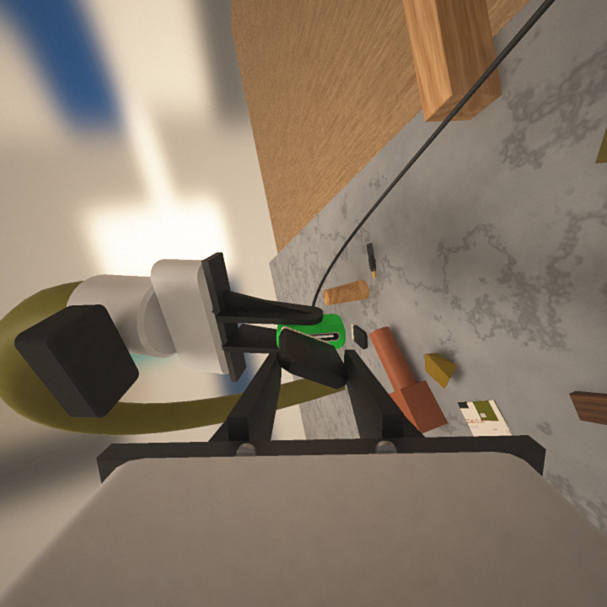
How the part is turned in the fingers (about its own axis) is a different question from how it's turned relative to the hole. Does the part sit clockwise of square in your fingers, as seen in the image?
Yes
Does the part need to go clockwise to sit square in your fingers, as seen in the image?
No
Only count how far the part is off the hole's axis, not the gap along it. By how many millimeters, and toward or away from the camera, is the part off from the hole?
3.7 mm toward the camera.
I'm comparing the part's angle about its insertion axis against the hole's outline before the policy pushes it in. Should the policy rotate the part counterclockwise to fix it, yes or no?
Yes.
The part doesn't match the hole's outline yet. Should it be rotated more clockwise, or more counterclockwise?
It should be rotated more counterclockwise.
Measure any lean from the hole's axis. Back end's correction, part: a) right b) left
b
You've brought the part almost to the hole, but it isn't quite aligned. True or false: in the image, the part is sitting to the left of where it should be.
True
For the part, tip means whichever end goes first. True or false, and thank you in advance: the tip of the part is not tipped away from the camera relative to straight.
False
